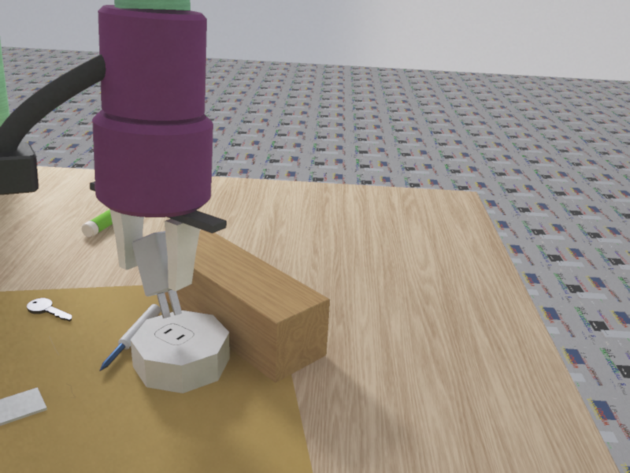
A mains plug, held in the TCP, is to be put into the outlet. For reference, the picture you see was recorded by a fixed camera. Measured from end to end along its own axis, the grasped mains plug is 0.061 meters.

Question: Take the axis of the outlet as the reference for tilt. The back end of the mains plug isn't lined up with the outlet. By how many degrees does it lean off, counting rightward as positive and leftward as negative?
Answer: -11.3°
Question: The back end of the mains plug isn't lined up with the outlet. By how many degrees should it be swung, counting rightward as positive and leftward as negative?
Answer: +11.3°
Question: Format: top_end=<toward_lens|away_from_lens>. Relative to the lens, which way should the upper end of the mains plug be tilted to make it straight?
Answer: top_end=toward_lens
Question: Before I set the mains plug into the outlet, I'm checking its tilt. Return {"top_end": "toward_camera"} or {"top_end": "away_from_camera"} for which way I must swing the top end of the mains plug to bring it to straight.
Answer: {"top_end": "toward_camera"}
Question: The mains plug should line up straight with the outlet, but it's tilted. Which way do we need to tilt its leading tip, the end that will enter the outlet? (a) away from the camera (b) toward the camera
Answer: a
